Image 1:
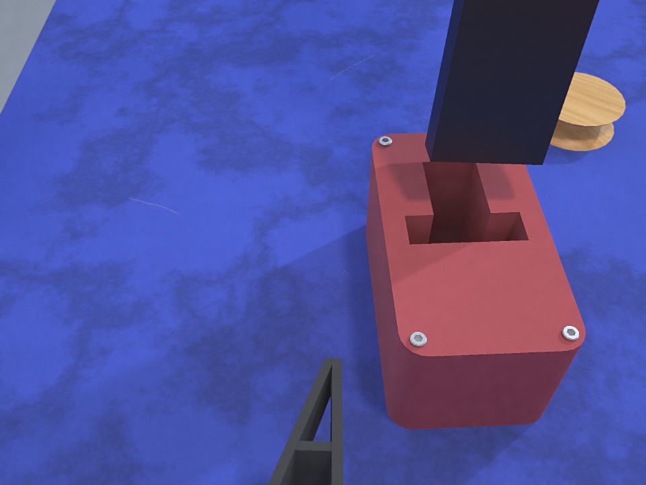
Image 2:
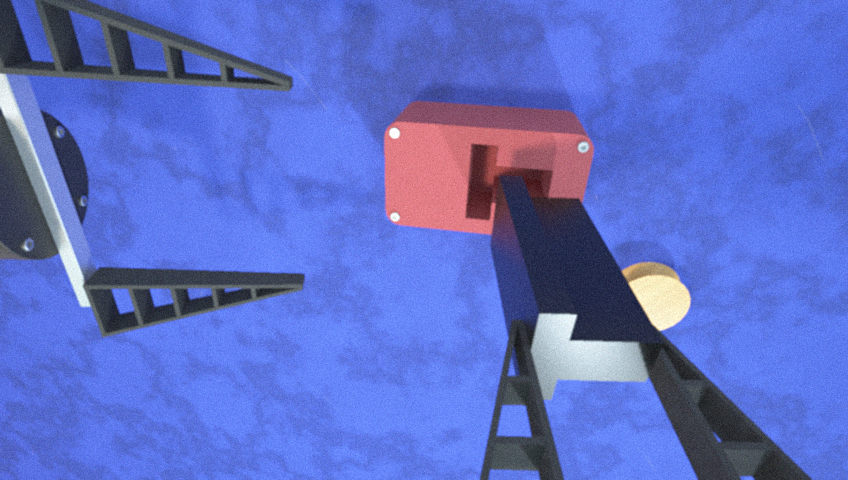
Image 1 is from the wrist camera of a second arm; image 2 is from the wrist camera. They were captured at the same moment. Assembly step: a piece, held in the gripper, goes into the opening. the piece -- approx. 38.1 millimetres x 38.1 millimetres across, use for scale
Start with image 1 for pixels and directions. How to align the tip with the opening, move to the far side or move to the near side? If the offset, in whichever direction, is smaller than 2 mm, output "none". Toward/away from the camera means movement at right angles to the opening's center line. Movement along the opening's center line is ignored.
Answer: Near side
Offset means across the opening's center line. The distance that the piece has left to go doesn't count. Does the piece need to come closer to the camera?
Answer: Yes.
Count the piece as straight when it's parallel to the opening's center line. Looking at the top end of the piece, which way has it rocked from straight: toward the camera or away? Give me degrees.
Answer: Away from the camera, 10°
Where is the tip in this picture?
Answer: [473, 133]
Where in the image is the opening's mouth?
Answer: [458, 199]
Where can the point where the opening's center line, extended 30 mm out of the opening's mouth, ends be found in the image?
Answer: [473, 134]
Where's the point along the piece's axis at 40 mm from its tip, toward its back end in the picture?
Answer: [501, 22]
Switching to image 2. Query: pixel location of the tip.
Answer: [534, 213]
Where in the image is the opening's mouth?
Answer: [508, 186]
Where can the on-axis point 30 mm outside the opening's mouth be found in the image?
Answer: [508, 211]
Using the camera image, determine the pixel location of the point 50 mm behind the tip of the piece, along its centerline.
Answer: [560, 280]
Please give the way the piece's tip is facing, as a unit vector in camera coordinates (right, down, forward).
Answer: [0.01, -0.56, 0.83]
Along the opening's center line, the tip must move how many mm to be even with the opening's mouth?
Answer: 20 mm
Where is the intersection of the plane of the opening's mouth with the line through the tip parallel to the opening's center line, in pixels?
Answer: [532, 196]
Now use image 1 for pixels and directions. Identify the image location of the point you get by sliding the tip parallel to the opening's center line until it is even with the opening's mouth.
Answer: [464, 174]
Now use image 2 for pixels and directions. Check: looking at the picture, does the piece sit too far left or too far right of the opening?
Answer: Too far right
